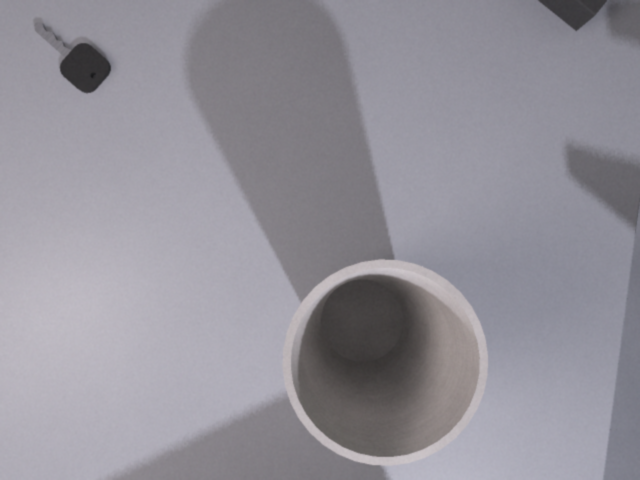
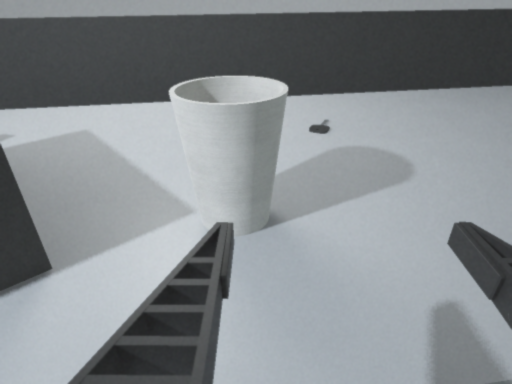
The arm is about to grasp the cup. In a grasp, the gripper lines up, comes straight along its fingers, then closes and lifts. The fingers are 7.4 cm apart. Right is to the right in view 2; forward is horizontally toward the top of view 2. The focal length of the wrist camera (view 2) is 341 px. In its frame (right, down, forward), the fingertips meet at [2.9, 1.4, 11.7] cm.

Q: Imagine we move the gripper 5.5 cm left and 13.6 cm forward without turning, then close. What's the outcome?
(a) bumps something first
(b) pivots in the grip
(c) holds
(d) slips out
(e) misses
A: a
